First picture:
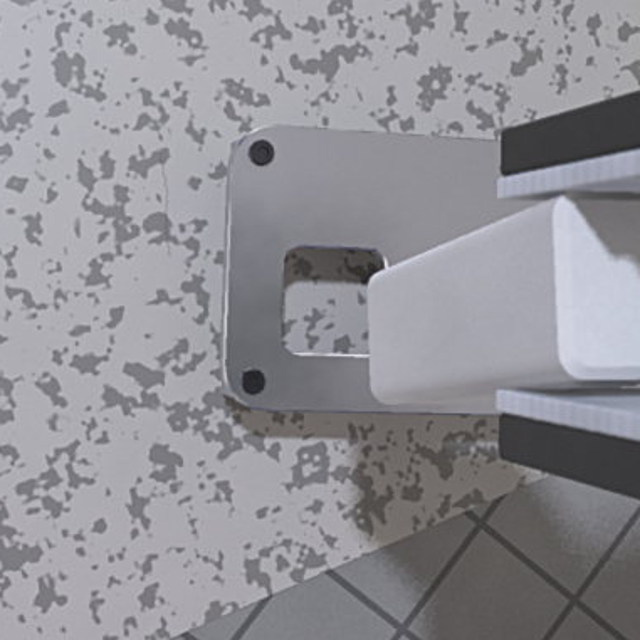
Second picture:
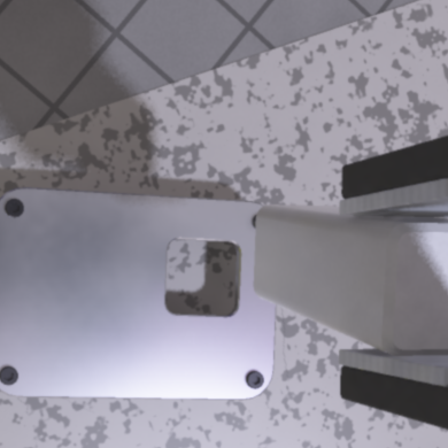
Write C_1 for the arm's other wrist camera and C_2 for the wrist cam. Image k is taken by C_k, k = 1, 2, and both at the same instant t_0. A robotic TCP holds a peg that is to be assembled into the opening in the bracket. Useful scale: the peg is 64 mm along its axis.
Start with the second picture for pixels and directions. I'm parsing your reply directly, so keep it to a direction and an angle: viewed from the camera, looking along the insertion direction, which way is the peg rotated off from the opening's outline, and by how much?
counterclockwise 2°

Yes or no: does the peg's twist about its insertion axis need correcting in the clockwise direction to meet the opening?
Yes

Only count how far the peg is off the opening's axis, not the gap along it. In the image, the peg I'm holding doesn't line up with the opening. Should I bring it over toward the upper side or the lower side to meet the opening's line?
lower

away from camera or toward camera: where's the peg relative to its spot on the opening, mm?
away from camera, 4 mm

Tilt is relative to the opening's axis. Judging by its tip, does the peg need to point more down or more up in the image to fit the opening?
down
